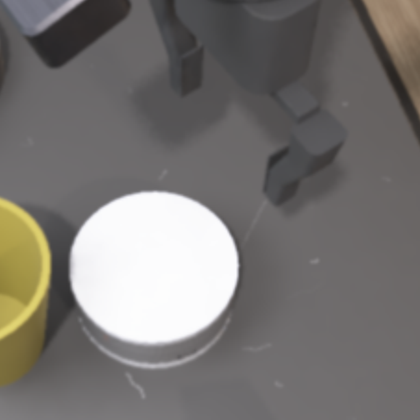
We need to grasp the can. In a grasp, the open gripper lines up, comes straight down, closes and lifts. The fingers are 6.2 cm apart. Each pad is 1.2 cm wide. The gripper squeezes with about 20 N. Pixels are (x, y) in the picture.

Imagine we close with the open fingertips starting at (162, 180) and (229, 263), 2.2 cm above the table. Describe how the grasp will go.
A finger hits the can on the way in.
